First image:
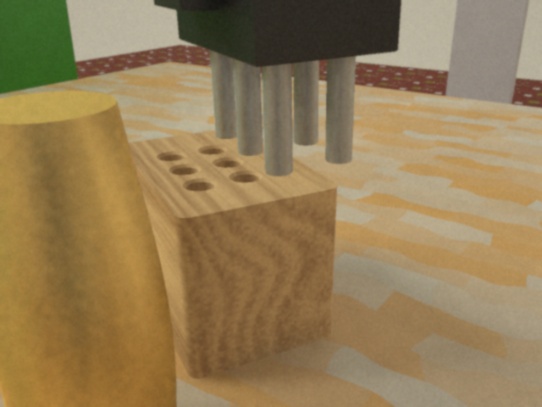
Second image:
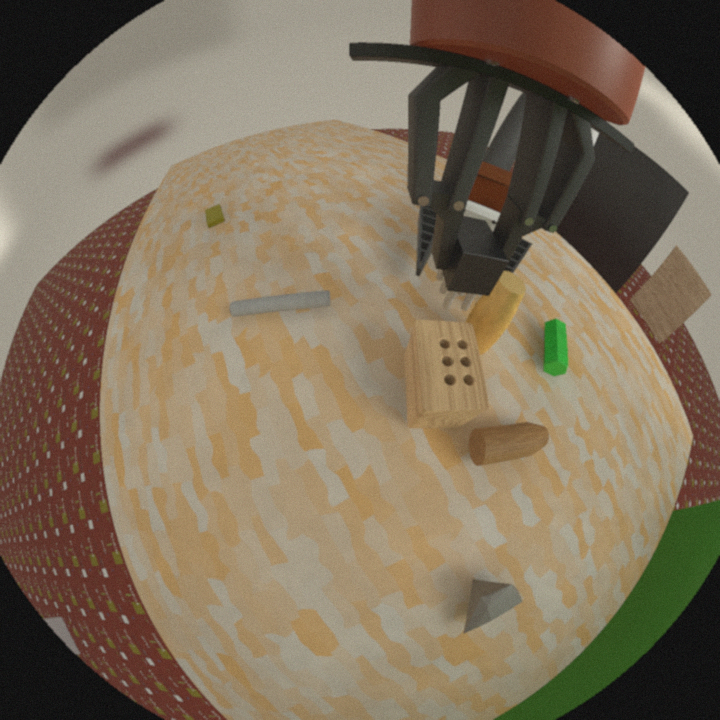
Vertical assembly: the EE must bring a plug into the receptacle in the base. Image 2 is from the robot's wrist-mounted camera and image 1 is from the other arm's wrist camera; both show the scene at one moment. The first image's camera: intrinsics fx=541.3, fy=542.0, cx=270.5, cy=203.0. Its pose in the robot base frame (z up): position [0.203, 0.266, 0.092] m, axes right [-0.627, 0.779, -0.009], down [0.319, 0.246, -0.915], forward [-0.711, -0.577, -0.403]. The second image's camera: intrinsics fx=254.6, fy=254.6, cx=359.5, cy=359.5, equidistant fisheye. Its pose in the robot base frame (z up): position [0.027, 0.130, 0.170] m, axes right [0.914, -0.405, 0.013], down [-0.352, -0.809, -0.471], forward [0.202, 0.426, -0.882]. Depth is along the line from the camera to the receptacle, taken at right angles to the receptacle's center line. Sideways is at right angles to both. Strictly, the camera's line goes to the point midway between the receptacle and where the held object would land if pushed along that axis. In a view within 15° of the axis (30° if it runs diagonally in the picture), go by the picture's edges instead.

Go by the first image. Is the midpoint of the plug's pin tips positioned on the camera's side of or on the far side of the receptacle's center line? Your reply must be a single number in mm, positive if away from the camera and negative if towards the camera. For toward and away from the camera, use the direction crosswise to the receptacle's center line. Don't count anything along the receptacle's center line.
-36.2
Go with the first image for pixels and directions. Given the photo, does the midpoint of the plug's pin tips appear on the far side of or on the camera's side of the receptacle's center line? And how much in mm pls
Camera's side, 36.2 mm
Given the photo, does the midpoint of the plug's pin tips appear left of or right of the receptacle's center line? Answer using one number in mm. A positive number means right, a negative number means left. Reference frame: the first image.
16.2
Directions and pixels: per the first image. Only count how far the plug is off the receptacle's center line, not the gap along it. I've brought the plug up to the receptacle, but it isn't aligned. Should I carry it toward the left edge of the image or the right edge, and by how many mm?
The left edge, 16.2 mm
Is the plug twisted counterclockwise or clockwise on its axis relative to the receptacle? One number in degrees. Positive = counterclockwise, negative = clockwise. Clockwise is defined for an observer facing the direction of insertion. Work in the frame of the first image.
0
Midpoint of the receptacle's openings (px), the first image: [206, 165]
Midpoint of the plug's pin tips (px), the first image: [278, 146]
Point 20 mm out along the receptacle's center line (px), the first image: [202, 90]
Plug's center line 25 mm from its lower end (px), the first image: [275, 10]
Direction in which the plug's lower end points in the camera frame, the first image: [0.03, 0.91, 0.41]
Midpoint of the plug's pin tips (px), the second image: [451, 292]
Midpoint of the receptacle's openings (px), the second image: [456, 360]
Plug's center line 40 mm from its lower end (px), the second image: [473, 241]
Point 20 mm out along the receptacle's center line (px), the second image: [469, 343]
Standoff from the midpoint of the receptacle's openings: 16.3 mm
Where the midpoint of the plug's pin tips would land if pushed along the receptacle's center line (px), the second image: [444, 308]
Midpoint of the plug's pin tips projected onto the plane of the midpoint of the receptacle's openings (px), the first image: [279, 222]
